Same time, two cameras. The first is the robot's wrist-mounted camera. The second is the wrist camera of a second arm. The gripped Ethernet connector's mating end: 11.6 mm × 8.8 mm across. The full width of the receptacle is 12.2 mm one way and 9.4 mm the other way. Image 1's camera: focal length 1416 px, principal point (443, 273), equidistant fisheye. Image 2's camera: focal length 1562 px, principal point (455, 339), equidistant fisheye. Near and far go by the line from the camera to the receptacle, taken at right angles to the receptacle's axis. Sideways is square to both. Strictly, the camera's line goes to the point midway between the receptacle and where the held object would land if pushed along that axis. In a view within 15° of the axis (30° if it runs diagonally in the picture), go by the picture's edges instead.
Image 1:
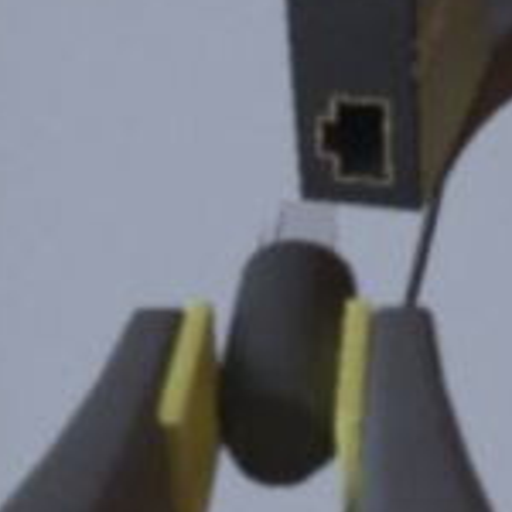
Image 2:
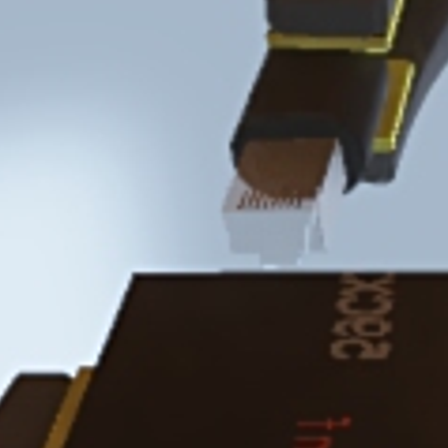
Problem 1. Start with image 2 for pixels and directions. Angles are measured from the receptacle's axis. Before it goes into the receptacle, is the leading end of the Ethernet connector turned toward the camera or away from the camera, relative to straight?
away
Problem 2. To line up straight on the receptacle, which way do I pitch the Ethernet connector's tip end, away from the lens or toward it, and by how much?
Toward the lens, 14°
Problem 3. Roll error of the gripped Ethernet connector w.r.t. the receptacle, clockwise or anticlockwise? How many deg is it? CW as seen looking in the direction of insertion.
6° clockwise
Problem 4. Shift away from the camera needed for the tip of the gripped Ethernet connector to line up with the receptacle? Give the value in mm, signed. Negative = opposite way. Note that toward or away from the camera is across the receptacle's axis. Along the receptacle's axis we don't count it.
0.3
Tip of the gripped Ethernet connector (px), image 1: (307, 243)
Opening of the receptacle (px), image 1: (361, 140)
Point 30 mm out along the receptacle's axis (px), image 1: (295, 263)
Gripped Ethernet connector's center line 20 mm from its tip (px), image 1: (294, 328)
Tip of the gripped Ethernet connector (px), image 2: (273, 232)
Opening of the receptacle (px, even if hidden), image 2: (247, 339)
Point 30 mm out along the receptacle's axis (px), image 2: (277, 220)
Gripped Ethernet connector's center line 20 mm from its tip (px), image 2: (304, 137)
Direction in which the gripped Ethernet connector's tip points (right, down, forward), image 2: [-0.11, 0.66, -0.74]
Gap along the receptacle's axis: 25.7 mm
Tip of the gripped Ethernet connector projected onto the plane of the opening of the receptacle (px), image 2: (247, 337)
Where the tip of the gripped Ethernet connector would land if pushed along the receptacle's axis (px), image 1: (363, 141)
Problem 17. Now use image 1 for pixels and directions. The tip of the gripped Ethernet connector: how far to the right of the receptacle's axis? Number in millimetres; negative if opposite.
0.3
